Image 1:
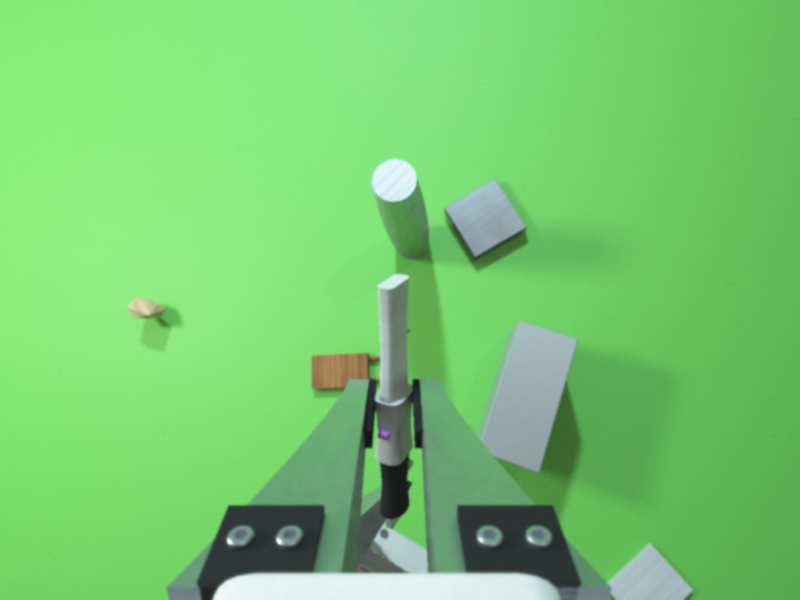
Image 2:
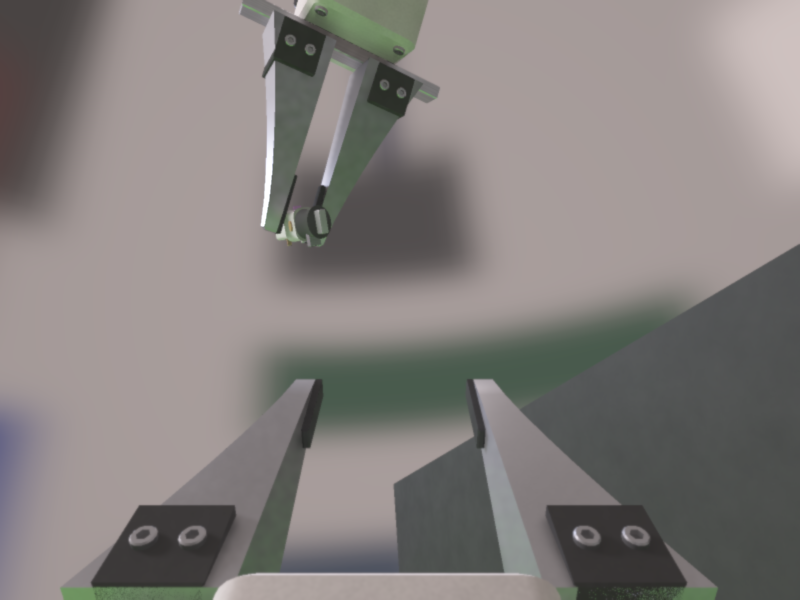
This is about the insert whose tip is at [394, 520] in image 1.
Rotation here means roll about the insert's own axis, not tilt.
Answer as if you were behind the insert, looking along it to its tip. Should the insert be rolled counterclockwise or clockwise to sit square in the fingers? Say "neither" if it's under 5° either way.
counterclockwise
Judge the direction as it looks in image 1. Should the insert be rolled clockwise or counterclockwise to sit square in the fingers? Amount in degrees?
26.0° counterclockwise
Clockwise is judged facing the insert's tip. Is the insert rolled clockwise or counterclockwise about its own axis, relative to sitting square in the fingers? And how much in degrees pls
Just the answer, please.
26.0° counterclockwise
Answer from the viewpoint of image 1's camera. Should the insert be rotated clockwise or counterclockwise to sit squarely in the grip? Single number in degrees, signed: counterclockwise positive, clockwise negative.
+26.0
